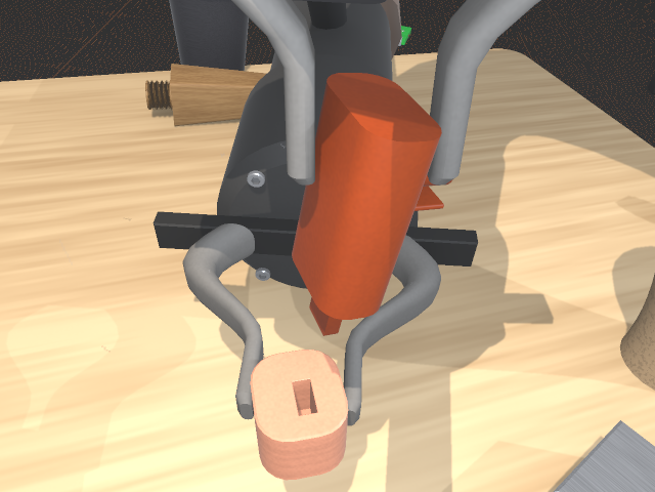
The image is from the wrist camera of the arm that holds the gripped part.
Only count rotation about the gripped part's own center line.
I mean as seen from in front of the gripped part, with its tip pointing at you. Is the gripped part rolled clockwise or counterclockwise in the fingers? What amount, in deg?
clockwise, 21.6°

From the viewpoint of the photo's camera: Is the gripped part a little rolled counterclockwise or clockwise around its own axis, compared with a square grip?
counterclockwise
